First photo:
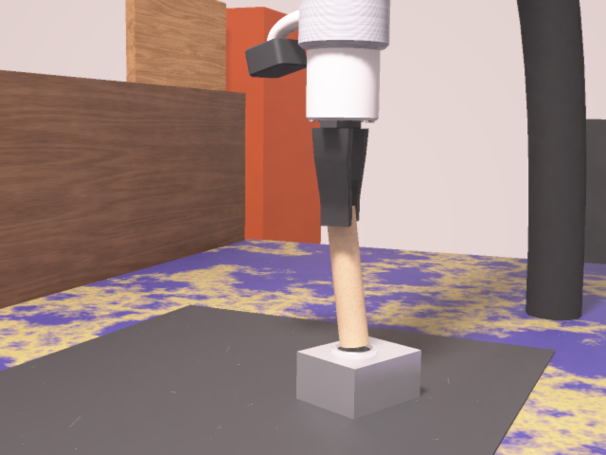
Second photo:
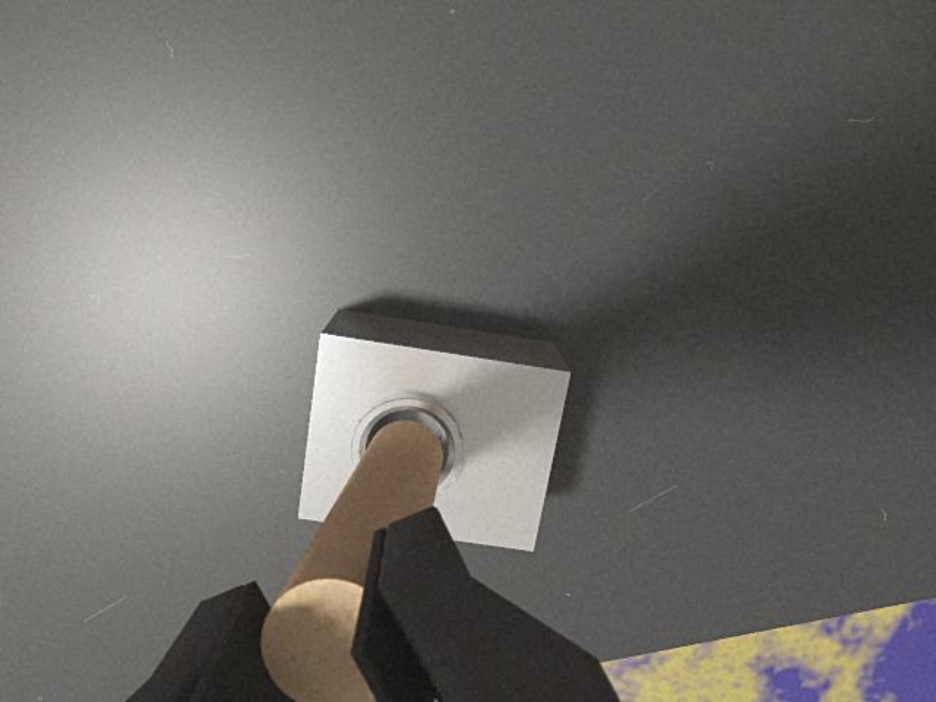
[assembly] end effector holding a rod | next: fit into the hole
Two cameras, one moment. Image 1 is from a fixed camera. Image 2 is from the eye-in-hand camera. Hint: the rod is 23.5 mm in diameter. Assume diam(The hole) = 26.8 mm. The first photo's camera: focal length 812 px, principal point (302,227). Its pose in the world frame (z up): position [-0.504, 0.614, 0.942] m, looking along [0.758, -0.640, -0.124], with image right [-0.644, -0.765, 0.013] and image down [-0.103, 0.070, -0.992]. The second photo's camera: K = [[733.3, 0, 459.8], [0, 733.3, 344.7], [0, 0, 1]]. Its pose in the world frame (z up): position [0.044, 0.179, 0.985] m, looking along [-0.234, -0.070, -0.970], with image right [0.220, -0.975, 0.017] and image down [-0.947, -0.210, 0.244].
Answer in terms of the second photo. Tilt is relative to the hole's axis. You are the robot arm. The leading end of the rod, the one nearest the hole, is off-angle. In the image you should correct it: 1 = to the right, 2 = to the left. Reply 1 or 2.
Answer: 2
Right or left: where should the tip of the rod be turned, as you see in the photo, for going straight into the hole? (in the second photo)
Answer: left
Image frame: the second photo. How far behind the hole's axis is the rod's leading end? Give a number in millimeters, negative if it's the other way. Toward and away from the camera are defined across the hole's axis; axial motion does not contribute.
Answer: 0.6
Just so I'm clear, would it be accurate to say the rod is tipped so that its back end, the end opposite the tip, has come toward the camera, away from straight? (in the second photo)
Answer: Yes
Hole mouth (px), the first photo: (354,346)
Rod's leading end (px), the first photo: (354,344)
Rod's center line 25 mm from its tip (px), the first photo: (351,313)
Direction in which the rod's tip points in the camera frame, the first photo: [0.11, 0.99, 0.10]
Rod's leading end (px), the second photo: (405,456)
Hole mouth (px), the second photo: (407,451)
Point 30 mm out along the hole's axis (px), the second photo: (401,493)
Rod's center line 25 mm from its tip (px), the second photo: (395,482)
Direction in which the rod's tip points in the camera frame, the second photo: [0.04, -0.14, 0.99]
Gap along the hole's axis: 2.6 mm
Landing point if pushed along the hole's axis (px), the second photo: (406,453)
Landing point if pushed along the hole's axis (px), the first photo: (354,347)
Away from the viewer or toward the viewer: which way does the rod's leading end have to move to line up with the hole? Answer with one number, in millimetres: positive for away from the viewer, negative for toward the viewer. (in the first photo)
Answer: 0.6
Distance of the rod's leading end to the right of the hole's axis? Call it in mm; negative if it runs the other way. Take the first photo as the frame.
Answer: 0.3
